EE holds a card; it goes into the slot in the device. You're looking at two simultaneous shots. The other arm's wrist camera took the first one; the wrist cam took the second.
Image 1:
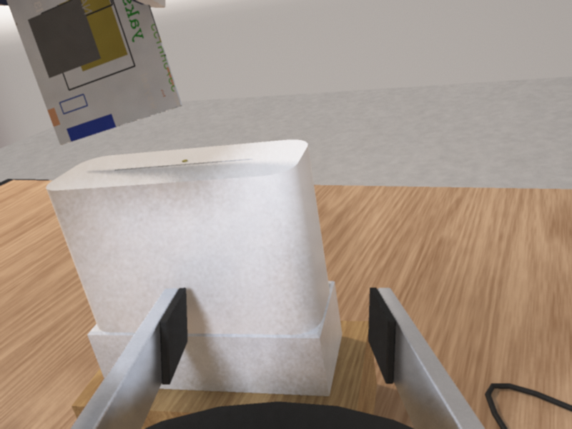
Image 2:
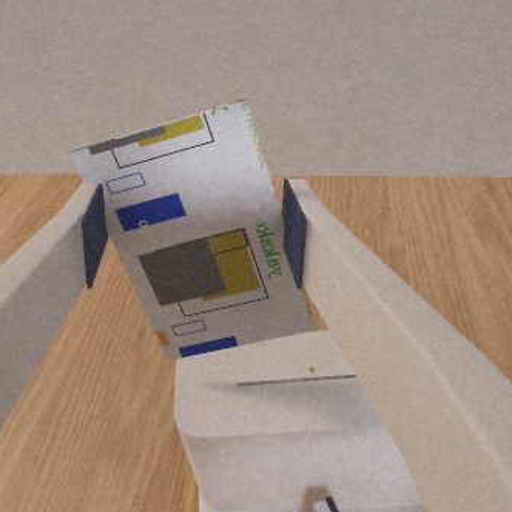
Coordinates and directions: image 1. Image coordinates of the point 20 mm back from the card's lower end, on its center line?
(100, 72)
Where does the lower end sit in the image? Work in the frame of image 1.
(118, 126)
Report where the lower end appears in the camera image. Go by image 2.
(241, 345)
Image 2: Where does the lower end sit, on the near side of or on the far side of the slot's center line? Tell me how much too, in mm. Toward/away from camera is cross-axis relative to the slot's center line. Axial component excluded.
5 mm to the far side
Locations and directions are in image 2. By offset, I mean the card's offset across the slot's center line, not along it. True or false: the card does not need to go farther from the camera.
True
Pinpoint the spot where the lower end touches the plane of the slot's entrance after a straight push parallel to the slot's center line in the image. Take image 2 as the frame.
(245, 368)
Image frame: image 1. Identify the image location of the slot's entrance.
(181, 164)
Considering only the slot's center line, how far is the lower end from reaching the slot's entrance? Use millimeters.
15 mm
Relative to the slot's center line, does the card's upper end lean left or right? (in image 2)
Left
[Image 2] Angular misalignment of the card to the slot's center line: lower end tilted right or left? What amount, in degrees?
11° right
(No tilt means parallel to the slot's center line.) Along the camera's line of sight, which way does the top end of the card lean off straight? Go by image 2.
Away from the camera
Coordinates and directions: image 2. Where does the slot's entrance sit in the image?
(313, 379)
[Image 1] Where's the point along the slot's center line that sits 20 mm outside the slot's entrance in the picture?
(167, 110)
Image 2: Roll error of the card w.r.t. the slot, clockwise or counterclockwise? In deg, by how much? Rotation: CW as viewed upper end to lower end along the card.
0°
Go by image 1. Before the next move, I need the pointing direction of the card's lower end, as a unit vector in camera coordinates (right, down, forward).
[0.28, 0.94, 0.18]
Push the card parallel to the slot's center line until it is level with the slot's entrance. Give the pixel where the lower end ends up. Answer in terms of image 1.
(129, 163)
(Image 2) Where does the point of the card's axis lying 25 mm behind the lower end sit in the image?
(219, 290)
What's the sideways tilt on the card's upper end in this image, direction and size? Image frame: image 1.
Left, 3°
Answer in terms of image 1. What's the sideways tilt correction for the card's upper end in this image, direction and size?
Right, 3°
